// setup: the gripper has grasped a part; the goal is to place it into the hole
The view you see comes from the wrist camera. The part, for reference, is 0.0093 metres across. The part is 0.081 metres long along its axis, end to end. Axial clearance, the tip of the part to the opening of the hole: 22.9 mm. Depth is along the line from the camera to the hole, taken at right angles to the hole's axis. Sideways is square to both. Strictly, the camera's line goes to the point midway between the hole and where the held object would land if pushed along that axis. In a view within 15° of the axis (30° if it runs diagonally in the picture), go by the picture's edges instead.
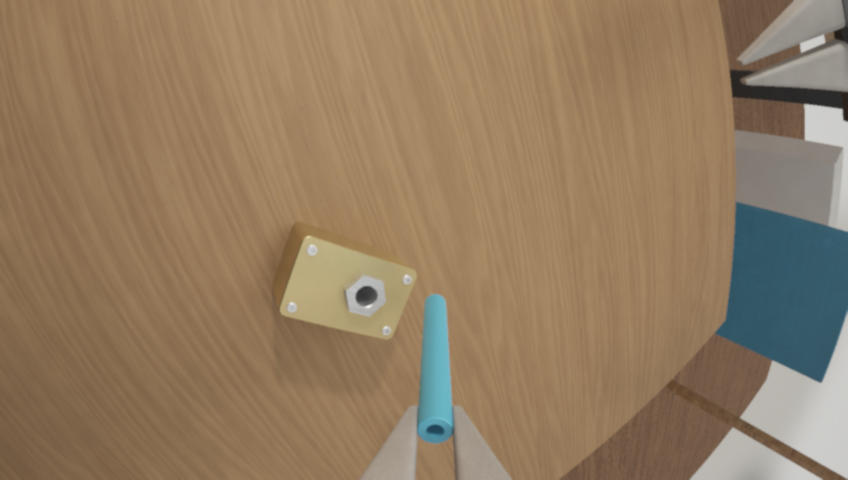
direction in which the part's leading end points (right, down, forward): [0.00, -0.27, 0.96]
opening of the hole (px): (366, 296)
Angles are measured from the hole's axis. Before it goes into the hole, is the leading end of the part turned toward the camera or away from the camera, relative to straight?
away
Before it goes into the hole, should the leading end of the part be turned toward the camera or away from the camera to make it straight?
toward
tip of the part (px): (435, 304)
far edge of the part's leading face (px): (441, 311)
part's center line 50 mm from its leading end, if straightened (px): (502, 359)
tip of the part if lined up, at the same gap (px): (383, 317)
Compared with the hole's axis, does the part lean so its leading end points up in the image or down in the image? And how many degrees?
up, 20 degrees
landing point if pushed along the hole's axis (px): (413, 286)
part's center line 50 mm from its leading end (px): (435, 367)
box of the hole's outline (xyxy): [355, 286, 376, 306]
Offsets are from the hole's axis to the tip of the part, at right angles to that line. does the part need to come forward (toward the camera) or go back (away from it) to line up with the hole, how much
forward, 14.0 mm
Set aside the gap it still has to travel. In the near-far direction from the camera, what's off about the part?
It's too far from the camera.
